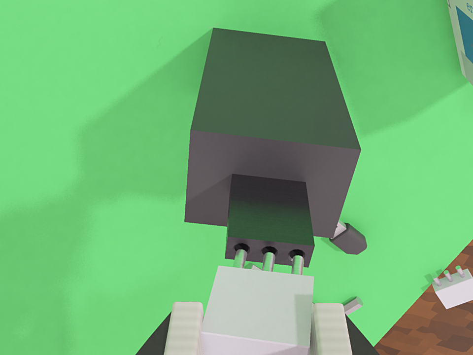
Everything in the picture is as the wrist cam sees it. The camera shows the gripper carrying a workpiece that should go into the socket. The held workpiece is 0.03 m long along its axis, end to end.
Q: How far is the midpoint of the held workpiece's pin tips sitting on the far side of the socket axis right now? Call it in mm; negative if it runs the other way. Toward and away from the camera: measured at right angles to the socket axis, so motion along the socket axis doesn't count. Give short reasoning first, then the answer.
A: Tip at [269, 256], socket at [269, 252]
Gap along the axis ≈ 3.0 mm
Pushed straight in, it lands at [269, 248]
Its miss has a component of 3.6 px nearer to the camera
Scale that way ≈ 2.51 px/mm
Offset = 3.6 / 2.51 = 1.4 mm
Answer: -1.4

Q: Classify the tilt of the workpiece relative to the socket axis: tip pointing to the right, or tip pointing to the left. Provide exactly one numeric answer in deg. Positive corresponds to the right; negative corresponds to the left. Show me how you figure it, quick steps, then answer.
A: Tip at [269, 256]
30 mm back along its center line: [254, 349]
If it were straight, that would be at [272, 350]
The difference has a component of 18.6 px to the left
At about 4.33 px/mm, that's 18.6 / 4.33 = 4.3 mm
Its rear end leans asin(4.3 / 30) = 8° that way, so its tip points to the right
Answer: 8

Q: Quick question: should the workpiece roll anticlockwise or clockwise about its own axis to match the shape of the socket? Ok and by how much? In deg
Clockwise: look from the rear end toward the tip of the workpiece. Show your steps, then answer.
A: Across its tip, its midline runs from [236, 252] to [303, 260]
Matched to the socket, that would run from [236, 249] to [302, 263]
So it's rolled about 8° anticlockwise
Answer: 8 degrees clockwise

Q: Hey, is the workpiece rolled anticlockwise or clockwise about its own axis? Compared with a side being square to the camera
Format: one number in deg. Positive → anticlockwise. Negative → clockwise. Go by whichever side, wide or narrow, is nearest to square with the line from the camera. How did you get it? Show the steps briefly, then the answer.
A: Across its tip, its midline runs from [236, 252] to [303, 260]
Square to the camera, that would run from [236, 250] to [303, 262]
So it's rolled about 6° anticlockwise
Answer: 6

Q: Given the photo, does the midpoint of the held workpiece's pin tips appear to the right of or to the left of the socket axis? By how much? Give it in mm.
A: 0.1 mm right

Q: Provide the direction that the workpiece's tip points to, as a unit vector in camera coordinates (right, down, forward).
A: [0.18, -0.60, 0.78]
